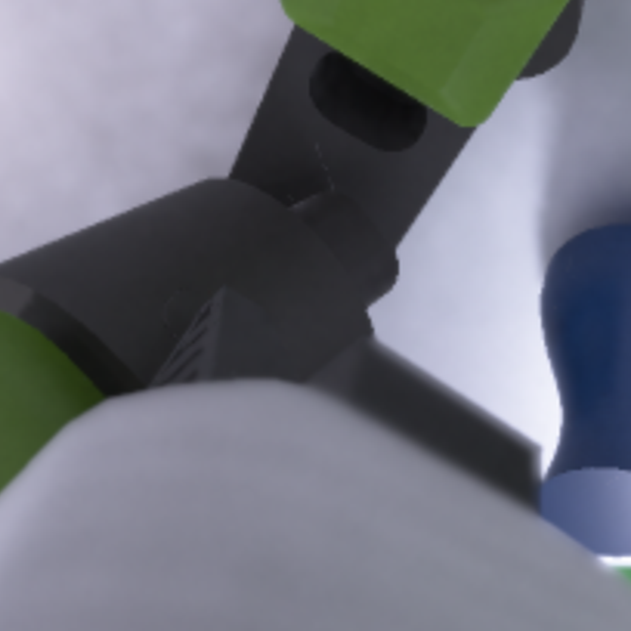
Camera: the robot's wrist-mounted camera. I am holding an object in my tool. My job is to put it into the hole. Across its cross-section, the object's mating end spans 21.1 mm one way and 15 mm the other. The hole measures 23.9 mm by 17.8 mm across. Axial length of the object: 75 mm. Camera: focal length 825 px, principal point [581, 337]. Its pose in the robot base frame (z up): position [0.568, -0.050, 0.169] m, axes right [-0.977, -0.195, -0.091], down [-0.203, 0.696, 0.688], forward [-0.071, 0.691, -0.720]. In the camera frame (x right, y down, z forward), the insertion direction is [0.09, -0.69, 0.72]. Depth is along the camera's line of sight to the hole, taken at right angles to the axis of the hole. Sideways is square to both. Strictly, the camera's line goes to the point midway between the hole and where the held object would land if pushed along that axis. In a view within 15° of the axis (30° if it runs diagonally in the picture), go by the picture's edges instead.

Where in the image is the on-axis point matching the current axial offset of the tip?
[314, 197]
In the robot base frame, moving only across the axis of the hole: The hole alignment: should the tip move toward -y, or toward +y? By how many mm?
-y, 9 mm
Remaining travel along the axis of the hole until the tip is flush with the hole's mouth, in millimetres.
33 mm
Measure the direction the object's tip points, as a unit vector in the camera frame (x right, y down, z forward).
[0.34, -0.45, 0.83]
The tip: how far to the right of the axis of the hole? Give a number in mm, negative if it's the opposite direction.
9
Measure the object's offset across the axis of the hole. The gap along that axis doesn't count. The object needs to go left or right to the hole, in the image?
Left
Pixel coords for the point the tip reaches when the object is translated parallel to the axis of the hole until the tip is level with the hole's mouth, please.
[398, 147]
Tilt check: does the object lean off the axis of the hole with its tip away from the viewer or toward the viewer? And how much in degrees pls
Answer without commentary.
Away, 4 degrees
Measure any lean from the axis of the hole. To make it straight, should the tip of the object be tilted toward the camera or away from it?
The tip should be tilted 4° toward the camera.
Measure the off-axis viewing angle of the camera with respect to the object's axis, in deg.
42 degrees
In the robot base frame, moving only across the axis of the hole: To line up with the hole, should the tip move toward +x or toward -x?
+x
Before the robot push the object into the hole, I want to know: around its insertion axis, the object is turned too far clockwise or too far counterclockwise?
Too far clockwise
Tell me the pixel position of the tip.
[352, 244]
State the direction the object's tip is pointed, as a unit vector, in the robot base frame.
[-0.30, 0.19, -0.94]
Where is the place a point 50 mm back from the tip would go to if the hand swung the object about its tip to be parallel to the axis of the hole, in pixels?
[244, 469]
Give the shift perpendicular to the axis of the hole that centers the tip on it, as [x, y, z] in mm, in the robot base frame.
[6.5, -8.6, 0.0]
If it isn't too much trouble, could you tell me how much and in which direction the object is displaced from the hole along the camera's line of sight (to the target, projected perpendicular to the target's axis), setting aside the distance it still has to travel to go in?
6 mm away from the camera
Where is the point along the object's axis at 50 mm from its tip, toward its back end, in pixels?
[131, 383]
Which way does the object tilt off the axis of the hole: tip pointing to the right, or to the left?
Right
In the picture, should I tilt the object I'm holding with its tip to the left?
Yes
